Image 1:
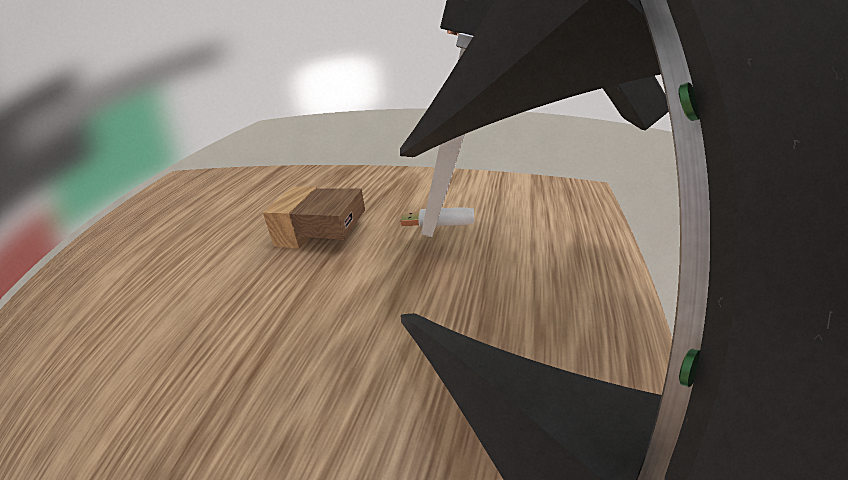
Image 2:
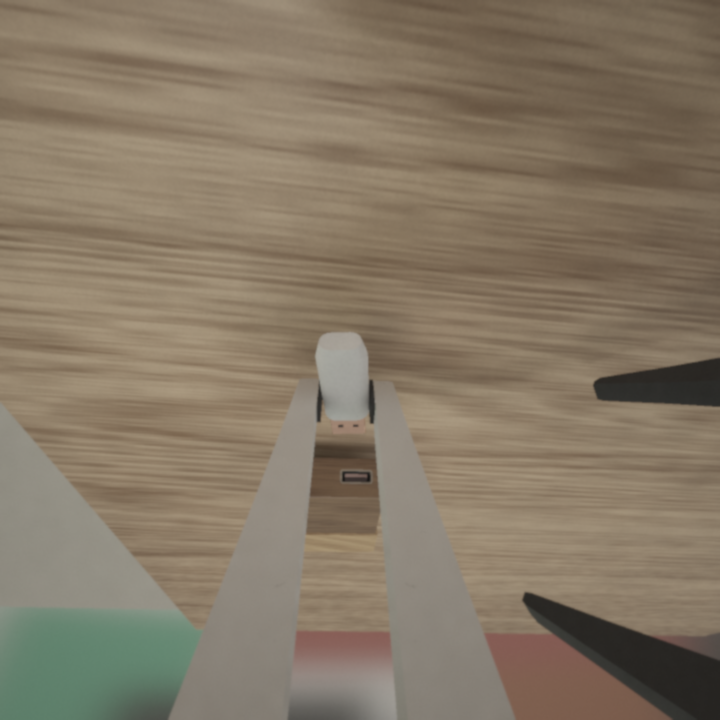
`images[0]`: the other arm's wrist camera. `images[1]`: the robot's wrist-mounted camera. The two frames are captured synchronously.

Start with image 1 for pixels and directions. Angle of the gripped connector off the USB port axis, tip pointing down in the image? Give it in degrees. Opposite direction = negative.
5.5
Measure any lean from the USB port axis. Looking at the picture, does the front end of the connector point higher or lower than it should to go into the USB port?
lower
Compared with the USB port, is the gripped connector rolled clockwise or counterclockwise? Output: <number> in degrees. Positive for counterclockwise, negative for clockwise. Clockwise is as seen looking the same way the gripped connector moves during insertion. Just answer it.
0.0
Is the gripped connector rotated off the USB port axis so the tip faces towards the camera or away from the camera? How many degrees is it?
towards, 3.0 deg
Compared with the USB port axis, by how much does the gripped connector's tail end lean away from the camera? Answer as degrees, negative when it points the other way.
3.0
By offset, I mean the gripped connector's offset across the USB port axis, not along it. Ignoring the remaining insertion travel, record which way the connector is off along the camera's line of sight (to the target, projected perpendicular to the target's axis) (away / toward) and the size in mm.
Away, 4 mm
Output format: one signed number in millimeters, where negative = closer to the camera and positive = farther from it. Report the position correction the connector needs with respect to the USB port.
-4
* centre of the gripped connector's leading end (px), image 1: (402, 218)
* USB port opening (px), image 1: (348, 219)
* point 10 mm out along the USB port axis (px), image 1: (361, 220)
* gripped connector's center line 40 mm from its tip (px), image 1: (462, 216)
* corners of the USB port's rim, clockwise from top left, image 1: (351, 212), (352, 218), (345, 227), (344, 221)
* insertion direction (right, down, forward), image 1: [-0.98, -0.06, 0.21]
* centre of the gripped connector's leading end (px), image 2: (349, 428)
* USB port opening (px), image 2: (356, 476)
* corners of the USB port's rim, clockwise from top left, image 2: (341, 470), (370, 471), (370, 482), (341, 481)
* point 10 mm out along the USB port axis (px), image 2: (357, 465)
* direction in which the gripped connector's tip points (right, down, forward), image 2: [0.03, 0.64, 0.77]
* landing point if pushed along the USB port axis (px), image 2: (345, 476)
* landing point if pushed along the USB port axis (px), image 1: (351, 216)
